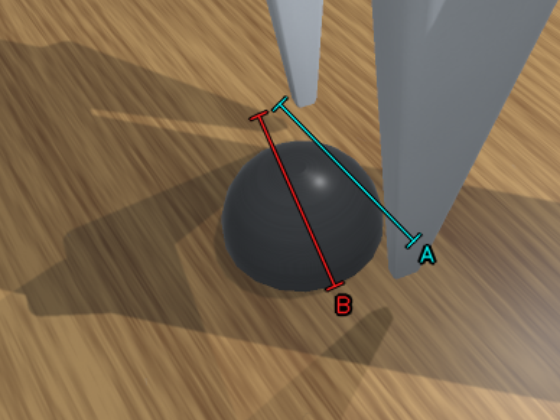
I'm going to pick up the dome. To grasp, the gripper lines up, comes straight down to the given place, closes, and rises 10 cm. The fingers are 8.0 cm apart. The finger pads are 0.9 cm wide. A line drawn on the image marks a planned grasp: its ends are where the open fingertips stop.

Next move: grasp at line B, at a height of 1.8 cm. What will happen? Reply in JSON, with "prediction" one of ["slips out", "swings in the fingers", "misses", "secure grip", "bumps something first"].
{"prediction": "slips out"}
